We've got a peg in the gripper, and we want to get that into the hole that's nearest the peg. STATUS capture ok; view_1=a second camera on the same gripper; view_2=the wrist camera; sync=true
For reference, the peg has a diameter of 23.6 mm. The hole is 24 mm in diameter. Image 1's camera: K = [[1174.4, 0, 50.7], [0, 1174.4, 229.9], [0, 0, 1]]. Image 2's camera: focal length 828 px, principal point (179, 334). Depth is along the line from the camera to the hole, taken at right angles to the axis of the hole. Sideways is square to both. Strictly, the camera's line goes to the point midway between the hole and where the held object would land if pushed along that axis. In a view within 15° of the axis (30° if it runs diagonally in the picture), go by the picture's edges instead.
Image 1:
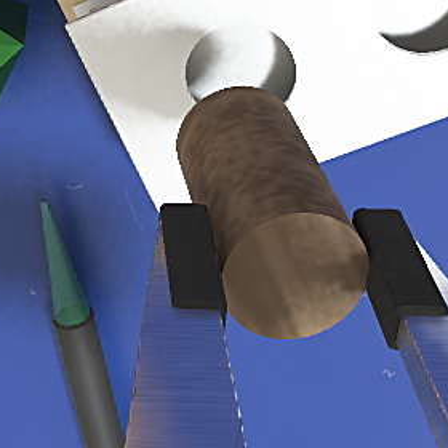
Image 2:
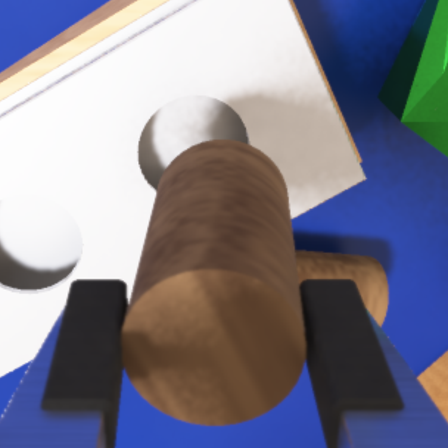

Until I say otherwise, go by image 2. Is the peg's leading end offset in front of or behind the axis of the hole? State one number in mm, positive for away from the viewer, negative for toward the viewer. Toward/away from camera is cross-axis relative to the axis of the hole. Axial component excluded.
-0.9
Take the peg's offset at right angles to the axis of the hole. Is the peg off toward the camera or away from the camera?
toward the camera
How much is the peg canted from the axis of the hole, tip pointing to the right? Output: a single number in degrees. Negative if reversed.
10.5
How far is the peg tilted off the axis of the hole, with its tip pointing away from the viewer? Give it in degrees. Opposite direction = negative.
4.9
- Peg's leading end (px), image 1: (236, 142)
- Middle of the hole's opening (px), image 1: (240, 75)
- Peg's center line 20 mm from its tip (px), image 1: (257, 190)
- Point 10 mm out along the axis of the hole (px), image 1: (239, 93)
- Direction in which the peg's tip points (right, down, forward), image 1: [-0.05, -0.50, 0.87]
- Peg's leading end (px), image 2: (221, 203)
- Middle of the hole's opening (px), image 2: (193, 151)
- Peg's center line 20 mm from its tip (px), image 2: (218, 252)
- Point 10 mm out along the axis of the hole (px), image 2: (201, 168)
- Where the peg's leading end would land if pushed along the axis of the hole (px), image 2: (195, 146)
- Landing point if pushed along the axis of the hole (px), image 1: (238, 80)
